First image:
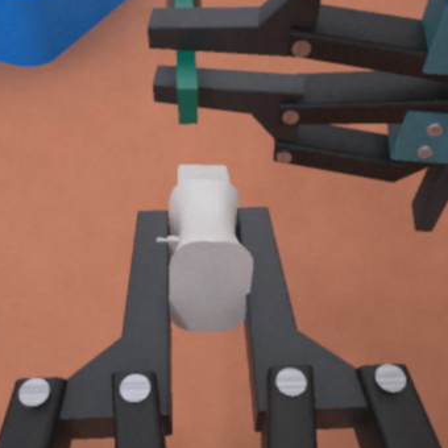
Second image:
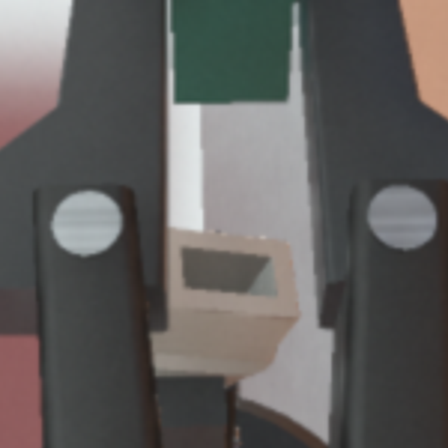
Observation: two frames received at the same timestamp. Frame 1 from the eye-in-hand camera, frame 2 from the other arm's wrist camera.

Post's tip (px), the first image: (187, 107)
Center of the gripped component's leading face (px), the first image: (201, 198)
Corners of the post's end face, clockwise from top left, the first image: (177, 89), (197, 88), (197, 123), (178, 124)
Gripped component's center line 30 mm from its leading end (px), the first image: (208, 279)
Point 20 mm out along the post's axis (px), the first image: (190, 164)
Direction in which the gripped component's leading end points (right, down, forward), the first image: [-0.05, -0.59, 0.81]
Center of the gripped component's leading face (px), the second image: (229, 271)
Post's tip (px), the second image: (230, 83)
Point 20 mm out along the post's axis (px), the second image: (229, 201)
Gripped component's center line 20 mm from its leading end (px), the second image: (173, 355)
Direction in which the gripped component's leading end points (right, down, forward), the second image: [0.35, -0.66, -0.66]
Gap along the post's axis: 30.8 mm
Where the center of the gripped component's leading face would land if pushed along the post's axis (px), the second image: (231, 100)
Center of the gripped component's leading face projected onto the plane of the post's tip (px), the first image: (196, 106)
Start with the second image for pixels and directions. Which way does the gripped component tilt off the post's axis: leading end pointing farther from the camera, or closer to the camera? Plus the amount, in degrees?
Farther, 1°
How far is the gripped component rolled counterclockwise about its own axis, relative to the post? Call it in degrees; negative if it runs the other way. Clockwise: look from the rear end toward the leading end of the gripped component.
-4
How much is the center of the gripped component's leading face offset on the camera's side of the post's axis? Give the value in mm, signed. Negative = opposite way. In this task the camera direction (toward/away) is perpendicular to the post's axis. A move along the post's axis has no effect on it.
+2.1
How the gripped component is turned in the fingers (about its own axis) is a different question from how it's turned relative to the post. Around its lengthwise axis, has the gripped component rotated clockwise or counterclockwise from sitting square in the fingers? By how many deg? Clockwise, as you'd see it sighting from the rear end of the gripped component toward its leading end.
Clockwise, 4°
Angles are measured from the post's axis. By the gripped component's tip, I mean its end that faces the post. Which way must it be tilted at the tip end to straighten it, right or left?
left
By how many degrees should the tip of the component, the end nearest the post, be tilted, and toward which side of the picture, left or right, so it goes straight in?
20° to the left
